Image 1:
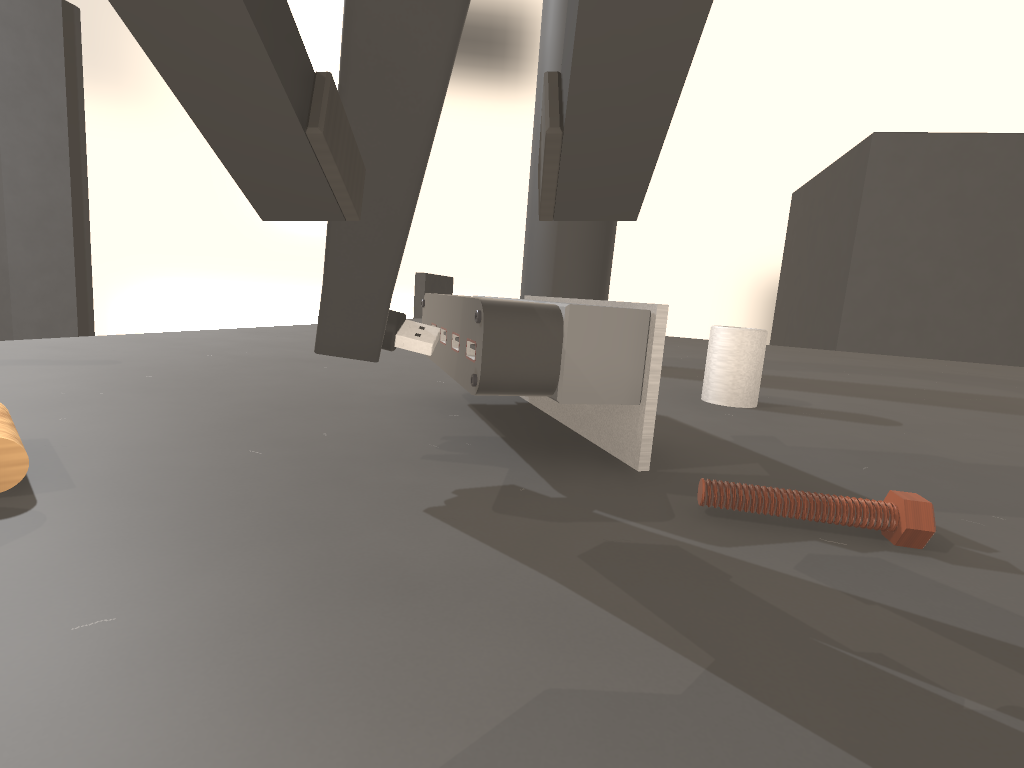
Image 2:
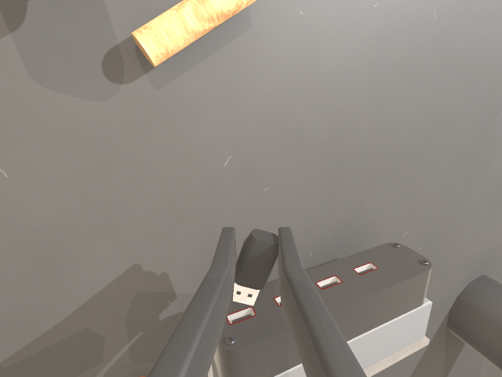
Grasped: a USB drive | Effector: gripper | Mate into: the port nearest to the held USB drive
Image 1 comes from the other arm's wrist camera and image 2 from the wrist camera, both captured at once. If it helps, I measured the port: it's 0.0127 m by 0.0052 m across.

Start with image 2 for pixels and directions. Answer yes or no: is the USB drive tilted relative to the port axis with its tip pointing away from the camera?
yes
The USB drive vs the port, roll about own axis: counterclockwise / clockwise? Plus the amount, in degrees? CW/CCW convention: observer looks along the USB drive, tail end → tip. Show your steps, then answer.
Across its tip, its midline runs from (228, 296) to (253, 302)
Matched to the port, that would run from (229, 300) to (252, 298)
So it's rolled about 24° clockwise
Answer: clockwise, 24°
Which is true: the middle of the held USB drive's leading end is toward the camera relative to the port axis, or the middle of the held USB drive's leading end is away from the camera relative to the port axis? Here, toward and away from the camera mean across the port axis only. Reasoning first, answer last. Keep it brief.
Image 2: tip at (241, 299), port at (241, 315)
Image 1: tip at (436, 341), port at (470, 350)
Let g be the gap along the axis, d the offset away from image 2's camera, and s the offset to the right in image 2
s ≈ 0.6 mm
In image 2 it looks 6.6 mm out along the axis: 0.7 g + 0.72 d = 6.6
In image 1 it looks -2.1 mm across the axis (down is positive): 0.92 d - 0.39 s = -2.1
Solving: g = 11.5 mm, d = -2.0 mm
Answer: toward
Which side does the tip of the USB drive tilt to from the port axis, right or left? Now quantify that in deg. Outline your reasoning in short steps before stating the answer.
Tip at (241, 299)
30 mm back along its center line: (260, 248)
If it were straight, that would be at (236, 244)
The difference has a component of 23.8 px right
At about 2.36 px/mm, that's 23.8 / 2.36 = 10.1 mm
Its tail end leans asin(10.1 / 30) = 20° that way, so its tip points left
Answer: left, 20°
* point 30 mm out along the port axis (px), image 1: (377, 345)
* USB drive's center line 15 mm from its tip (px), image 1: (390, 330)
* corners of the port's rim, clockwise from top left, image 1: (467, 340), (475, 344), (474, 360), (466, 355)
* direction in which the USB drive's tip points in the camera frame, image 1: [0.97, 0.25, 0.03]
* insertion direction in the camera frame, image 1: [0.95, 0.02, 0.30]
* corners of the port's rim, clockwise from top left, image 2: (227, 316), (251, 307), (255, 314), (230, 324)
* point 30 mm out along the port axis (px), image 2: (236, 264)
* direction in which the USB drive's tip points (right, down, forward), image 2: [-0.30, 0.87, 0.38]
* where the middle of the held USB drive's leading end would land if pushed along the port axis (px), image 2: (242, 318)
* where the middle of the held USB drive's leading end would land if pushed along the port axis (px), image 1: (471, 343)
